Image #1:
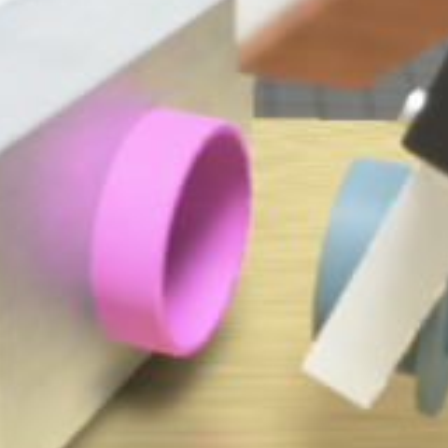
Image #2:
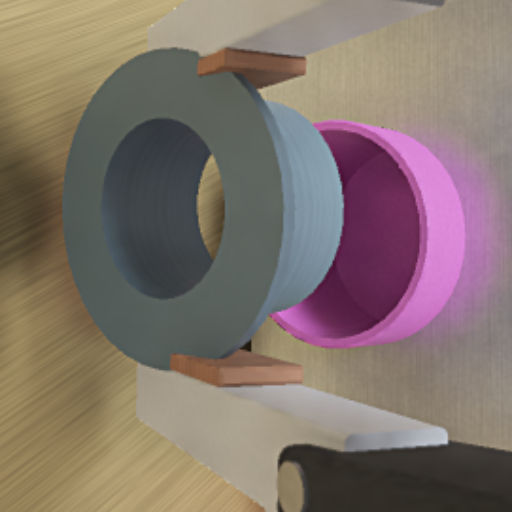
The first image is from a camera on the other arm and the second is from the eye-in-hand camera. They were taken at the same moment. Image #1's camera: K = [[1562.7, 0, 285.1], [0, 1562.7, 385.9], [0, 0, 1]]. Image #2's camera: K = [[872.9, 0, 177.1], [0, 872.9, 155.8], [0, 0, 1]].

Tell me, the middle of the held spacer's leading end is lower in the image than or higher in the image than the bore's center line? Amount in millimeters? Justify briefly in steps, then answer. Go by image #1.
Leading end at (341, 256), bore at (208, 240)
Gap along the axis ≈ 23.0 mm
Pushed straight in, it lands at (200, 226)
Its miss has a component of 12.7 px toward the top of the picture
Scale that way ≈ 6.43 px/mm
Offset = 12.7 / 6.43 = 2.0 mm
Answer: higher, 2.0 mm
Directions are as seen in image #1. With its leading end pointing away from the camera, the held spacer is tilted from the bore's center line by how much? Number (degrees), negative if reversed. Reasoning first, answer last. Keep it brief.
If it were straight, the held spacer would be seen about 75° from end-on
It's seen about 79° from end-on
Its rear end leans 79 - 75 = 4° further from the camera, so its leading end points nearer to the camera
Answer: -4
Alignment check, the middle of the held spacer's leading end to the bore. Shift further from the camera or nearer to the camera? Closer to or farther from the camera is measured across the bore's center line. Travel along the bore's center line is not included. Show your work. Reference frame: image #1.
Image #1: leading end at (341, 256), bore at (208, 240)
Image #2: leading end at (254, 206), bore at (326, 232)
Let g be the gap along the axis, d the offset away from image #1's camera, and s the offset downward in image #1
s ≈ -2.0 mm
In image #1 it looks 20.1 mm out along the axis: 0.94 g + 0.34 d = 20.1
In image #2 it looks -3.2 mm across the axis (down is positive): 0.9 d - 0.43 s = -3.2
Solving: g = 23.0 mm, d = -4.5 mm
Answer: further
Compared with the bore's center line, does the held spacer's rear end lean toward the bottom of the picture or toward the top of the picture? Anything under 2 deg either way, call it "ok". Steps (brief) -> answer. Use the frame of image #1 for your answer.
Leading end at (341, 256)
10 mm back along its center line: (405, 269)
If it were straight, that would be at (404, 270)
The difference has a component of 0.7 px toward the top of the picture
At about 6.74 px/mm, that's 0.7 / 6.74 = 0.1 mm
Its rear end leans asin(0.1 / 10) = 1° that way, so its leading end points toward the bottom of the picture
Answer: ok
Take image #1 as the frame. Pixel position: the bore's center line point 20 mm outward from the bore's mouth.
(327, 266)
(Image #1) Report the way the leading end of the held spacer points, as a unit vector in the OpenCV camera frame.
[-0.95, -0.21, 0.22]
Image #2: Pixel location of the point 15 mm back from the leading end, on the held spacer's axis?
(179, 207)
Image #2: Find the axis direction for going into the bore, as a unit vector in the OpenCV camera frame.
[0.70, 0.09, 0.70]
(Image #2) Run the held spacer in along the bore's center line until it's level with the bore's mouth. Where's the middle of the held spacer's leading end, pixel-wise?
(346, 213)
